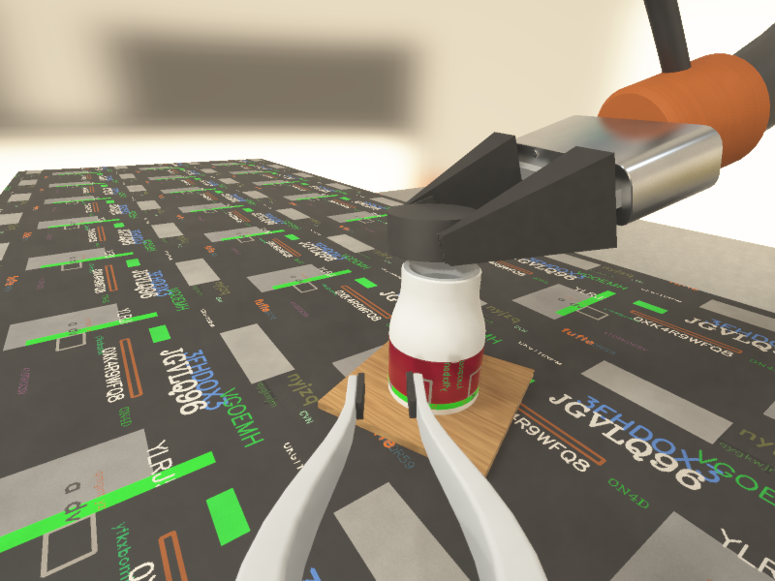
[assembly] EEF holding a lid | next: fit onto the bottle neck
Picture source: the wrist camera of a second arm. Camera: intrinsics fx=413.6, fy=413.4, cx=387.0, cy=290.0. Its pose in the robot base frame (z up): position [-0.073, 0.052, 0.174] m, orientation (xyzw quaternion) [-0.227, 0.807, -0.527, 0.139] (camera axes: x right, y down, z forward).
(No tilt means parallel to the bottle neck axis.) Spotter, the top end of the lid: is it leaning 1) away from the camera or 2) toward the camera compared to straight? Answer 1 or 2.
1

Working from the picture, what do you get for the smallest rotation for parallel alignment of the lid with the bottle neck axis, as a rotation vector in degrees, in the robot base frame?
[-2, -2, 0]

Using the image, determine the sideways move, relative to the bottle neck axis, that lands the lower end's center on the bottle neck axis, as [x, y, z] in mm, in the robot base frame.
[-6.9, -0.7, 0.0]

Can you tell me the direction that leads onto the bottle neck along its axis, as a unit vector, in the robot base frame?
[0.00, 0.00, -1.00]

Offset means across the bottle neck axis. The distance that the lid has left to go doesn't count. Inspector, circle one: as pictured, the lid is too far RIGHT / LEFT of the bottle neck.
Left

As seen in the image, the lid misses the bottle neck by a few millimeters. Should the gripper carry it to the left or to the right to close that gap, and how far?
To the right, 7 mm
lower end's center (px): (431, 249)
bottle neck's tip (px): (441, 266)
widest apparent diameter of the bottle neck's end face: 77 px
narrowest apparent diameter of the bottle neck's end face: 27 px
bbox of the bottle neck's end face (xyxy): [403, 254, 480, 281]
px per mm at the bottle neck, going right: 1.7
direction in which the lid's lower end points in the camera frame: [0.00, 0.93, 0.36]
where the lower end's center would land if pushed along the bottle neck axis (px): (430, 264)
